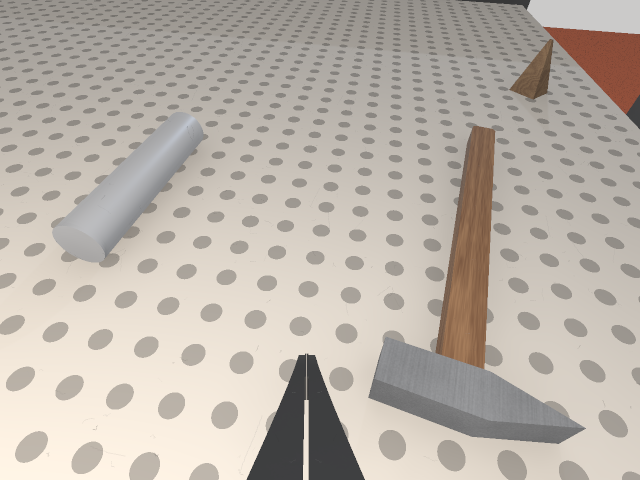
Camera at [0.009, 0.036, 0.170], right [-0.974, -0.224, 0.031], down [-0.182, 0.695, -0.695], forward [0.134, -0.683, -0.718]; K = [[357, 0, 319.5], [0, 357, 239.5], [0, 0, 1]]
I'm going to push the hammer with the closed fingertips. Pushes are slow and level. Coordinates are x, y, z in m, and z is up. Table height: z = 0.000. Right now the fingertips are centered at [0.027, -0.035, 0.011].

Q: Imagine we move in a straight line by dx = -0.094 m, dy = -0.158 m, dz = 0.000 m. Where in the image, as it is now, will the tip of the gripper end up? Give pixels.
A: [485, 191]

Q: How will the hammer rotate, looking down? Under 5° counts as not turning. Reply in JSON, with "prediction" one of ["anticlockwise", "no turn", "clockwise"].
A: {"prediction": "clockwise"}

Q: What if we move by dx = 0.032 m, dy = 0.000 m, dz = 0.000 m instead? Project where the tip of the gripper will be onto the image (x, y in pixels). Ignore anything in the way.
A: [242, 348]
